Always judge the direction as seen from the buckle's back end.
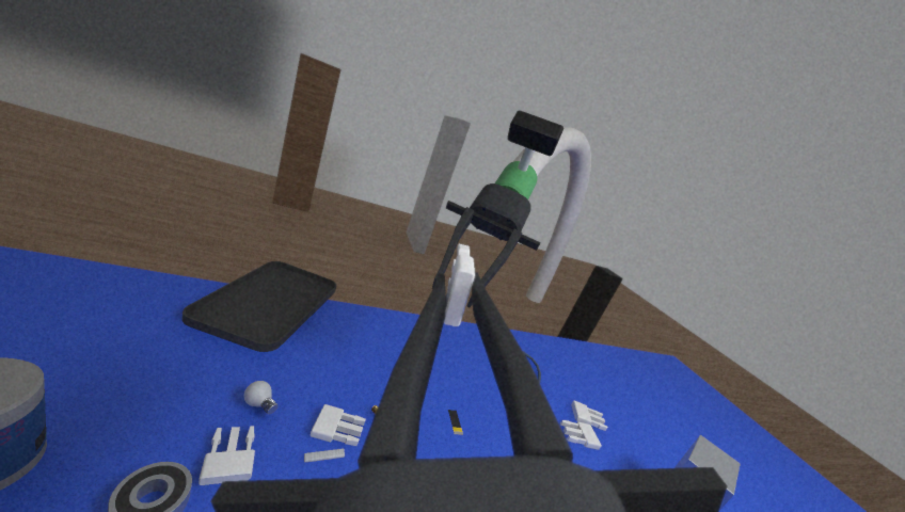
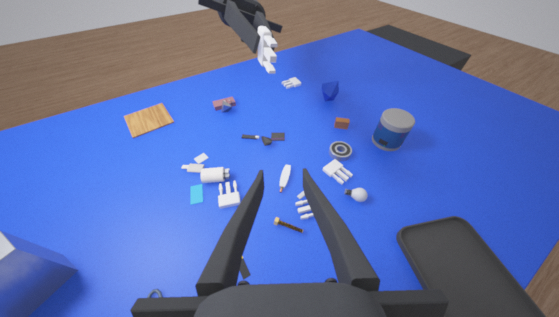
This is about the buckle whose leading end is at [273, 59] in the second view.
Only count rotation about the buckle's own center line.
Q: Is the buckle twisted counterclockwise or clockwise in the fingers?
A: Clockwise
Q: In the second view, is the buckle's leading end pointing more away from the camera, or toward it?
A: Toward
